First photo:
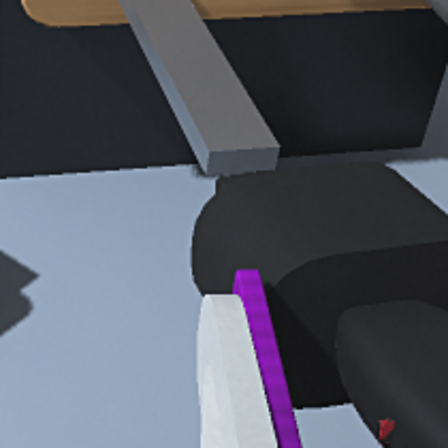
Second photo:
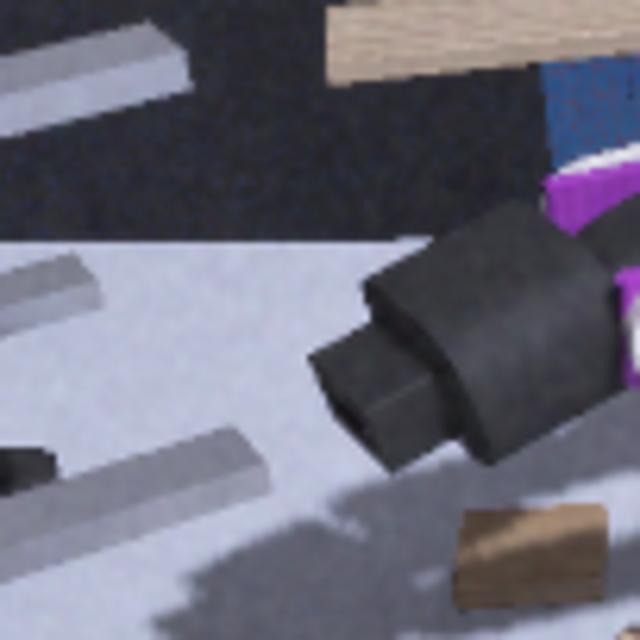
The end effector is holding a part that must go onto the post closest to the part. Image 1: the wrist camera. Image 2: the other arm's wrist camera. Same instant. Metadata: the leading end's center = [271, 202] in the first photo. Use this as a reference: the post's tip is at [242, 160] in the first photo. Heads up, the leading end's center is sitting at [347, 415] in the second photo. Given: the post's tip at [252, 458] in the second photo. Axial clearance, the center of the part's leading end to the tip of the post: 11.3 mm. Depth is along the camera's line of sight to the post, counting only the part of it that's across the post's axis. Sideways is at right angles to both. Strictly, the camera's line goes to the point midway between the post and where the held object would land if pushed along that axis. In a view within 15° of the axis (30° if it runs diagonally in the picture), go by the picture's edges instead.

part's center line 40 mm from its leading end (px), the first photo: [427, 381]
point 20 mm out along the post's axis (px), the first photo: [295, 254]
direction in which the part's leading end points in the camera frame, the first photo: [-0.18, -0.44, 0.88]
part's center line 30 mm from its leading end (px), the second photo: [574, 289]
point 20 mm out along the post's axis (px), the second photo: [419, 403]
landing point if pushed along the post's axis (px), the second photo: [250, 447]
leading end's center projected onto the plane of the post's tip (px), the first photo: [243, 152]
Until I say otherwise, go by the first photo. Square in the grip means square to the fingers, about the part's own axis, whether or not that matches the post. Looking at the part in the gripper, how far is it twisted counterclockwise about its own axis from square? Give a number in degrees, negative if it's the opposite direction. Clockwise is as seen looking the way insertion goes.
2.2
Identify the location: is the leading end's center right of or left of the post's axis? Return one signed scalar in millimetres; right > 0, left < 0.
1
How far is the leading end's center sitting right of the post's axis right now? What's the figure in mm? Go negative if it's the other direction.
1
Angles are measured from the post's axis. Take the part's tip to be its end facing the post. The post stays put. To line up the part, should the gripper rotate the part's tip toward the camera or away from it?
Rotate the tip 10.6° toward the camera.
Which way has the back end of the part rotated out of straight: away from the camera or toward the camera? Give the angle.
Toward the camera, 10.6°
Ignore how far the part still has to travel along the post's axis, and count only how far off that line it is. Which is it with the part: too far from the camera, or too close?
Too close to the camera, 1 mm.
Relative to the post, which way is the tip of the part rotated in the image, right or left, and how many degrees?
Left, 6.4 degrees
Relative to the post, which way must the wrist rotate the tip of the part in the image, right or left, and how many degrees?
Right, 6.4 degrees
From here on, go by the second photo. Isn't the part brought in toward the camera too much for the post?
Yes
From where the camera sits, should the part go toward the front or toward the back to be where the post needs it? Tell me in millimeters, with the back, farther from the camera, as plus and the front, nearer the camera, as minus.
+1 mm
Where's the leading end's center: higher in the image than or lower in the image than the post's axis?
higher
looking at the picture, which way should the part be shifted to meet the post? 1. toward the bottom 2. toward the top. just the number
1
